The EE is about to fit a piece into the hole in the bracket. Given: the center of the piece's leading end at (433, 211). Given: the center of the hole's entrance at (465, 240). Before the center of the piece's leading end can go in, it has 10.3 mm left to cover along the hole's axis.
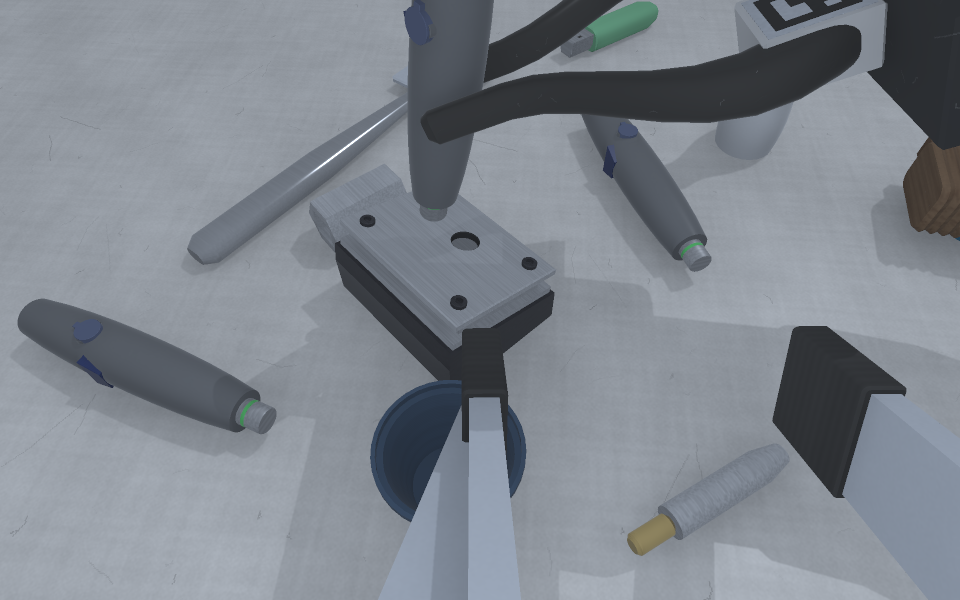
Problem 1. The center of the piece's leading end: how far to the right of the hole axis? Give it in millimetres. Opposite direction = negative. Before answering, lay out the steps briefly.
Tip at (433, 211), hole at (465, 240)
Gap along the axis ≈ 10.3 mm
Pushed straight in, it lands at (430, 241)
Its miss has a component of 34.9 px to the left
Scale that way ≈ 3.58 px/mm
Offset = 34.9 / 3.58 = 9.7 mm
Answer: -9.7

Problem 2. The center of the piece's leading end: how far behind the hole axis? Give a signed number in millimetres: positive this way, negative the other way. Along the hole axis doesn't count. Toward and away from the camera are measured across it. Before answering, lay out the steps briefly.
Tip at (433, 211), hole at (465, 240)
Gap along the axis ≈ 10.3 mm
Pushed straight in, it lands at (430, 241)
Its miss has a component of 5.4 px toward the viewer
Scale that way ≈ 2.29 px/mm
Offset = 5.4 / 2.29 = 2.4 mm
Answer: -2.4

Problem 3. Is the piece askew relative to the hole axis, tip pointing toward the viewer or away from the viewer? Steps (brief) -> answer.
If it were straight, the piece would be seen about 53° from end-on
It's seen about 43° from end-on
Its rear end leans 53 - 43 = 10° toward the viewer, so its tip points away from the viewer
Answer: Away

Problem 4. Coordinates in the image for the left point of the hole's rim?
(451, 239)

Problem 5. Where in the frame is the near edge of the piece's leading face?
(431, 221)

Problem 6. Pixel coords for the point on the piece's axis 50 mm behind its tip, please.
(449, 39)

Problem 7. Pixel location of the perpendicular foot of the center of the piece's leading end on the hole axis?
(470, 211)
